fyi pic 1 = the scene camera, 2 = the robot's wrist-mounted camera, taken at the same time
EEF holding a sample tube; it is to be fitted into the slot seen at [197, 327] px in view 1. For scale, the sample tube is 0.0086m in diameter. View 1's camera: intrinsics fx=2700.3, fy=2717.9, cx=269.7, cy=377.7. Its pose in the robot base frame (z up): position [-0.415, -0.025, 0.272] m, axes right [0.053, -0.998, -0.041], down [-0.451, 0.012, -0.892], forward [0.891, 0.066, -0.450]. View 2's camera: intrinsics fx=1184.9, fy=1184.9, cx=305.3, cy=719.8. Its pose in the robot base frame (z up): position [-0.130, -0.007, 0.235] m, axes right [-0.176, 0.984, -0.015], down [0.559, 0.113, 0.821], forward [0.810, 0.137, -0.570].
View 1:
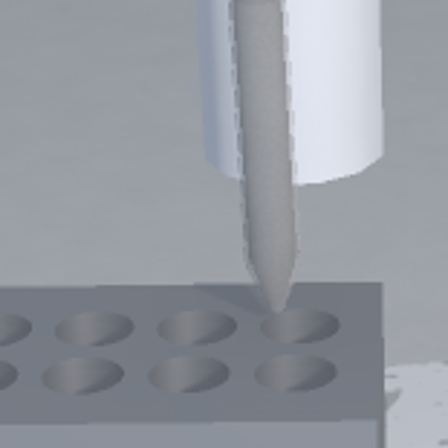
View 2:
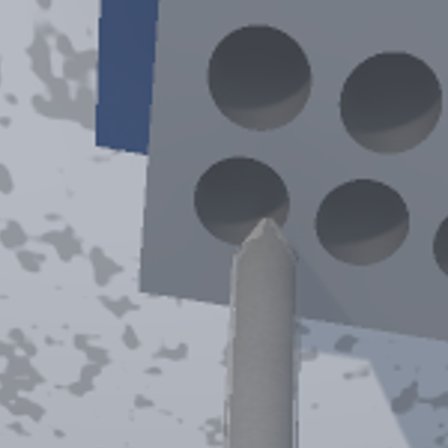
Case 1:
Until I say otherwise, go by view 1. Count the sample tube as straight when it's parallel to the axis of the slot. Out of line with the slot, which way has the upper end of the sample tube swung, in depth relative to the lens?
Away from the lens
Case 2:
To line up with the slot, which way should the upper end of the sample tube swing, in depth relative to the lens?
Toward the lens
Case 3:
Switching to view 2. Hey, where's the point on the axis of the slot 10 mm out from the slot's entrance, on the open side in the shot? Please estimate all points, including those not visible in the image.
(363, 270)
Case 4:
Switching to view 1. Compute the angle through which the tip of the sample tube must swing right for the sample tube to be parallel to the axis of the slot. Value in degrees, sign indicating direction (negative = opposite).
-1
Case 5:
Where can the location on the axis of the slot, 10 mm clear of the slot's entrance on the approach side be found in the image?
(193, 267)
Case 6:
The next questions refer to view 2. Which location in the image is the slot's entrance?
(362, 223)
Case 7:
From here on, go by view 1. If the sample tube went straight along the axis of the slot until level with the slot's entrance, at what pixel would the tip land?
(276, 323)
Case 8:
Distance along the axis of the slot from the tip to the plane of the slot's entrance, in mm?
2.2 mm
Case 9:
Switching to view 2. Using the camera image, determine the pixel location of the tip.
(268, 224)
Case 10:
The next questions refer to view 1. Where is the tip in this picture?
(276, 310)
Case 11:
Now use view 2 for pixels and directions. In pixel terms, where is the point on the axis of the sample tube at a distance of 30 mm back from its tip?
(262, 396)
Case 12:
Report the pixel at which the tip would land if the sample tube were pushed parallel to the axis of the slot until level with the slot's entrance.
(268, 214)
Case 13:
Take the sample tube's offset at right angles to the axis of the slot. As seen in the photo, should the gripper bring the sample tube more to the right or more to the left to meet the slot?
It should bring it more to the right.
